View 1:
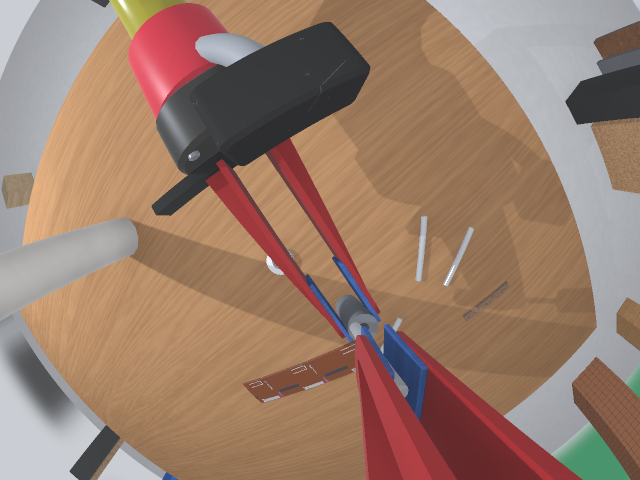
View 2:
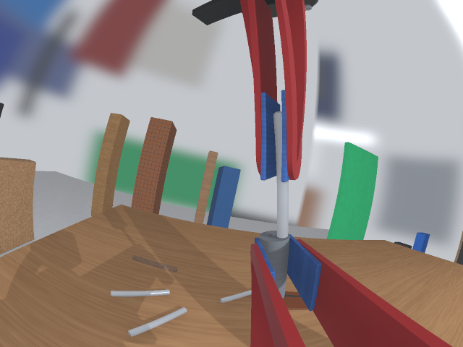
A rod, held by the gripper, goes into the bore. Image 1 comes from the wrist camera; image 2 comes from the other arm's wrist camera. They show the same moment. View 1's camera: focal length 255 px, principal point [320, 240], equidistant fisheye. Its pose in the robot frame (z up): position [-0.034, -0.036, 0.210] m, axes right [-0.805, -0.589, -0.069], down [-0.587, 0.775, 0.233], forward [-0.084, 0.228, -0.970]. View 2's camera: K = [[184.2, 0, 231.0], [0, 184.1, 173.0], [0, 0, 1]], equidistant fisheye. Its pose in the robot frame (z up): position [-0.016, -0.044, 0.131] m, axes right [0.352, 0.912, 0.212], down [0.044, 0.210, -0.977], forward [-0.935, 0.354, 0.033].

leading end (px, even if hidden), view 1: [354, 326]
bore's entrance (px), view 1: [363, 328]
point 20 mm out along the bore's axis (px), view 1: [376, 346]
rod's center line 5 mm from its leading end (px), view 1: [357, 330]
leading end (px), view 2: [282, 237]
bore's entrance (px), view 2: [274, 235]
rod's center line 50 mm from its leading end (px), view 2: [279, 124]
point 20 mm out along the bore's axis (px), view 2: [274, 193]
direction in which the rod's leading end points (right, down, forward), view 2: [0.05, 1.00, 0.06]
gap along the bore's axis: 0.2 mm
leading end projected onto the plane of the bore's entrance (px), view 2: [282, 237]
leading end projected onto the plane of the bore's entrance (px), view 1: [354, 326]
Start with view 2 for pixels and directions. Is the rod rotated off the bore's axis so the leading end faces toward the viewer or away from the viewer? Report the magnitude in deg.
away, 1°
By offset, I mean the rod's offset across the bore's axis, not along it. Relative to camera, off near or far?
Near
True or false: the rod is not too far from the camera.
True
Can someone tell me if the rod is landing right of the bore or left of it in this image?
It's landing right of it.
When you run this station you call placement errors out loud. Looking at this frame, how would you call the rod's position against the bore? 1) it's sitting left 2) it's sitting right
2
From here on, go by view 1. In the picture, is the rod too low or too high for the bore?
It's too high in the picture.
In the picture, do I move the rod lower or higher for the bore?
Move it lower in the picture.
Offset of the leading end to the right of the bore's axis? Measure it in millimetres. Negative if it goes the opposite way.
-4.3
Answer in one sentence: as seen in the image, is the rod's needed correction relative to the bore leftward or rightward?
Its needed correction is rightward.
